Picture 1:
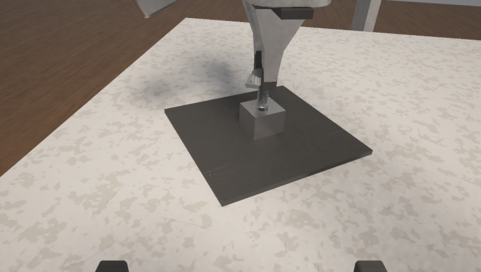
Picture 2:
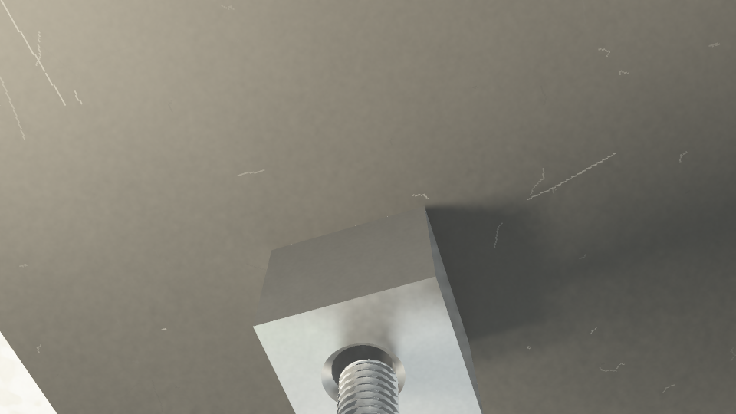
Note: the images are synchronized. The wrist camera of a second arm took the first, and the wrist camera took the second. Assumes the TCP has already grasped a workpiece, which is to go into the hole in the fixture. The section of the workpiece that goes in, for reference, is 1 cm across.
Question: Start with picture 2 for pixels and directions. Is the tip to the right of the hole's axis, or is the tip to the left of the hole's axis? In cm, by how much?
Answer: Right, 0.08 cm
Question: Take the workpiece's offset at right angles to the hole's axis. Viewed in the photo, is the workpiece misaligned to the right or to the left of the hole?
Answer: Right
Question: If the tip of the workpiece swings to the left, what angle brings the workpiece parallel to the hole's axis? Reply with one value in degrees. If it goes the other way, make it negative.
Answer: 0
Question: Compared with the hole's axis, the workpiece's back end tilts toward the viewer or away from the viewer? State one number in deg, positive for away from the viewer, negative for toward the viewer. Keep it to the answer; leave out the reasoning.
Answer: 1
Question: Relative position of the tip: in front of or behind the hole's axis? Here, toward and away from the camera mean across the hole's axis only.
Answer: In front
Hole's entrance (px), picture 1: (262, 107)
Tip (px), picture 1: (261, 105)
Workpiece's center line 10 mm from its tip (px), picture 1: (262, 96)
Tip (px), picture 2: (368, 381)
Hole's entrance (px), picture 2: (363, 377)
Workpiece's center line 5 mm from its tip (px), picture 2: (368, 402)
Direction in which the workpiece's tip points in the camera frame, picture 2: [0.00, -0.46, 0.89]
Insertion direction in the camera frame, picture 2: [0.00, -0.45, 0.89]
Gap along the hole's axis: 0.17 cm
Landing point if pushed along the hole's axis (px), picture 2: (368, 374)
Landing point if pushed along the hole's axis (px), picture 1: (261, 107)
